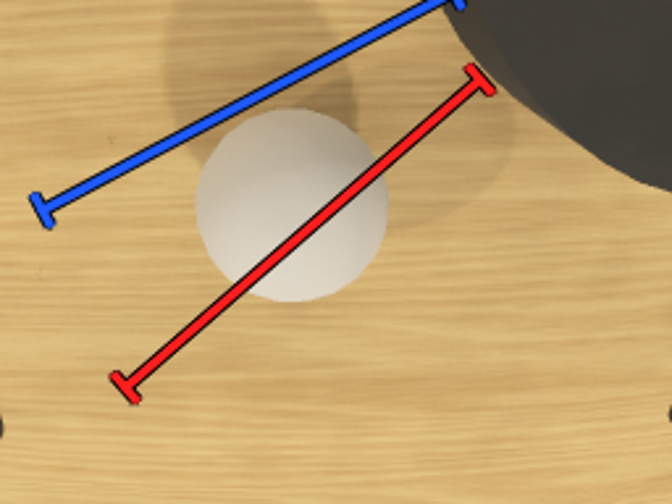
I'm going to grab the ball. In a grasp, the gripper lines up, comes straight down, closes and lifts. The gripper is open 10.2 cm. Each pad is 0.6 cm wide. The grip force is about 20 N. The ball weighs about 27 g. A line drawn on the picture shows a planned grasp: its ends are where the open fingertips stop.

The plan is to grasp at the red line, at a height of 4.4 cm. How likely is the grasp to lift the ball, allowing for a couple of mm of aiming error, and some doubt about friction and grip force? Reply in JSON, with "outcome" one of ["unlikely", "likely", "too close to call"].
{"outcome": "unlikely"}
